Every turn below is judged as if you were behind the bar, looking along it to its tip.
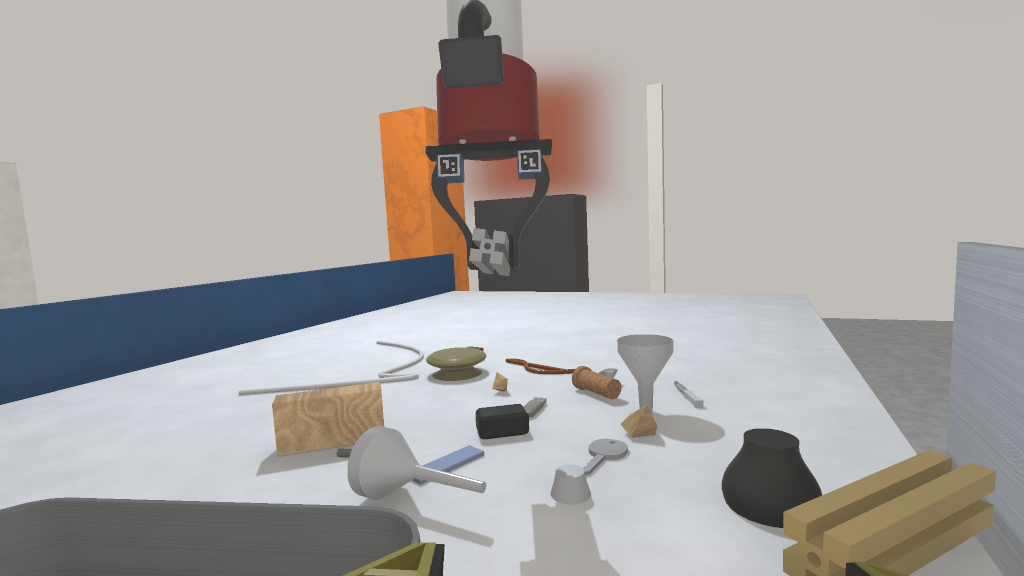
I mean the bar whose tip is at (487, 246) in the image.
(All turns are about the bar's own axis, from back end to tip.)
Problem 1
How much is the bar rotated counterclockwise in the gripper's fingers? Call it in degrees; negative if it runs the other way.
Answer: 9.8

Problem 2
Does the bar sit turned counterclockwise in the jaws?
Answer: yes
